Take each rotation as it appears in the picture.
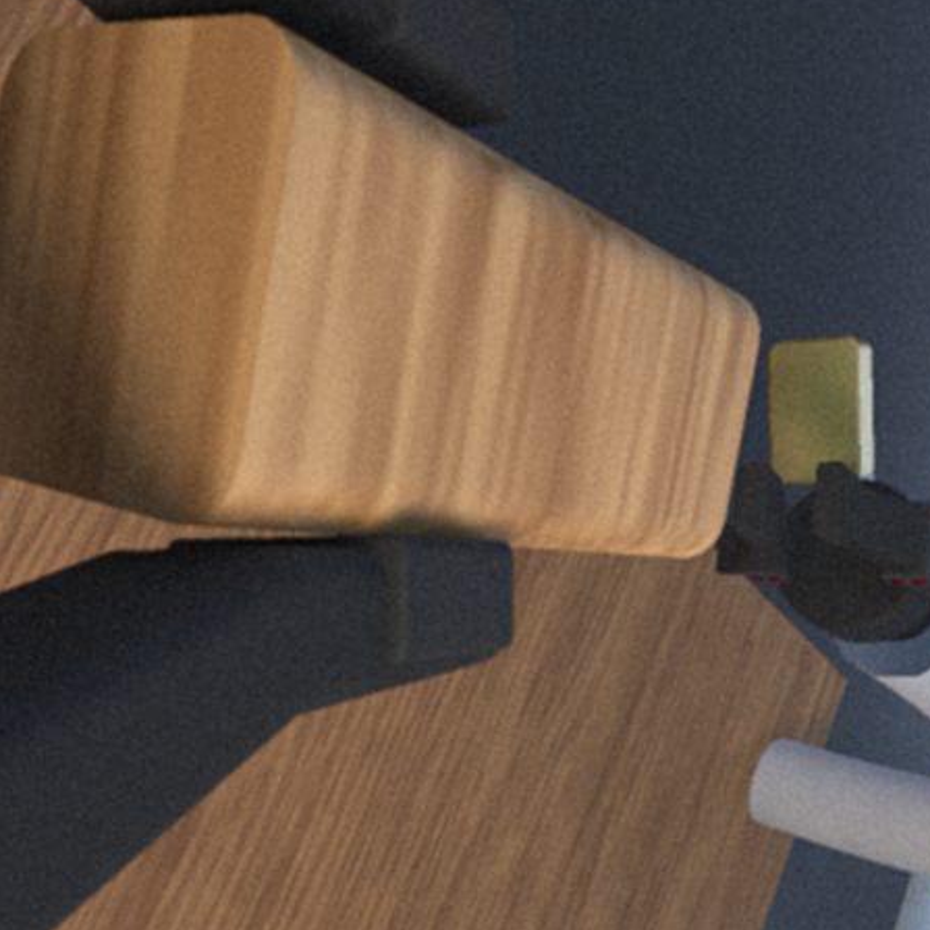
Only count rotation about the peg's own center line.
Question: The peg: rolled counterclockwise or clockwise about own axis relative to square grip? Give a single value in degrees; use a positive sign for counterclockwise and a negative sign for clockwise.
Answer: -12
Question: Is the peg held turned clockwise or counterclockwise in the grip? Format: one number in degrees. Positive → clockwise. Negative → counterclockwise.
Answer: 12
